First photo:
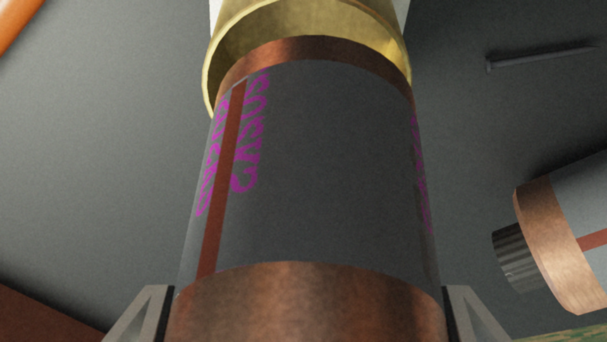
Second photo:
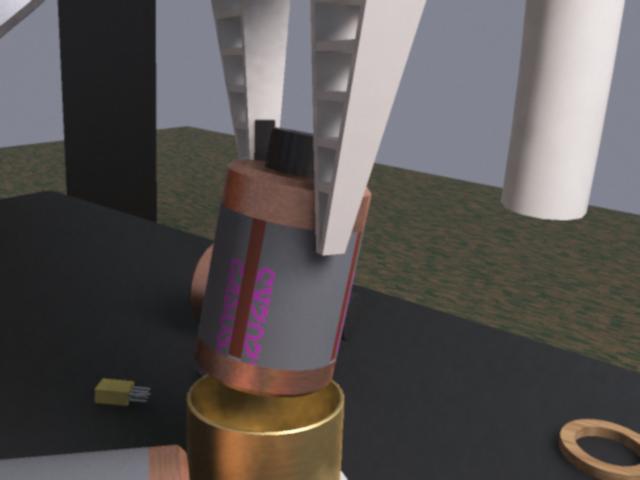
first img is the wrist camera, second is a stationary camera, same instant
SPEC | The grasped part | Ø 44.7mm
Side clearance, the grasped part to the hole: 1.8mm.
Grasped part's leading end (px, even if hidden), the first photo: (315, 111)
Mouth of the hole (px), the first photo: (306, 94)
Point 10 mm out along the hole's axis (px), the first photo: (306, 118)
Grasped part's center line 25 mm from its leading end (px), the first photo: (311, 199)
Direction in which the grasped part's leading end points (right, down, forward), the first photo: [0.04, -0.77, 0.63]
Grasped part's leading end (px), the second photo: (262, 368)
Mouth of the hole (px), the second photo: (266, 393)
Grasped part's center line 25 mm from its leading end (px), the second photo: (277, 295)
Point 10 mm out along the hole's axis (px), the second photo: (266, 365)
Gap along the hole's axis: 7.9 mm
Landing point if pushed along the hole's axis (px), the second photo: (262, 391)
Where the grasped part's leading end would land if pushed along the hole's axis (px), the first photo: (314, 92)
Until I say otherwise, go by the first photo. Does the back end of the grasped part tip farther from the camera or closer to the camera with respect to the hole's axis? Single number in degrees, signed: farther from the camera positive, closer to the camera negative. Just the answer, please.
9
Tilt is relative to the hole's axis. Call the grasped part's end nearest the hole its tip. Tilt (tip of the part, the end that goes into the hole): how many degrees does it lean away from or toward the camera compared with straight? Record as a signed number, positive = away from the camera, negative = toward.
-9°
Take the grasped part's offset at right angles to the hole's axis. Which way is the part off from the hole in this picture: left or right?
right
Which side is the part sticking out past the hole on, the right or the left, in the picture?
right
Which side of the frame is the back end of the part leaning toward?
Left
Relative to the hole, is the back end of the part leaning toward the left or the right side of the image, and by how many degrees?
Toward the left side, 2 degrees
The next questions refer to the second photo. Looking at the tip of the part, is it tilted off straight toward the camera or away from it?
Toward
